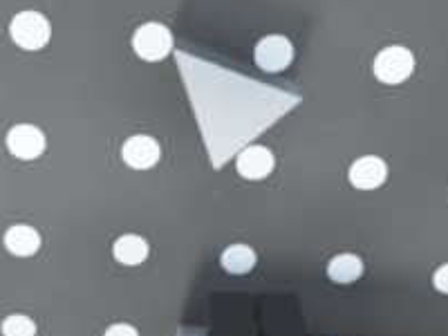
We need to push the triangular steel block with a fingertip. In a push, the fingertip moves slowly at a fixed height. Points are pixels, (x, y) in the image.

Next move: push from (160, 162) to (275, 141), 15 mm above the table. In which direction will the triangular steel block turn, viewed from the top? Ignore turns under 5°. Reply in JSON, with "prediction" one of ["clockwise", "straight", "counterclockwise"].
{"prediction": "counterclockwise"}
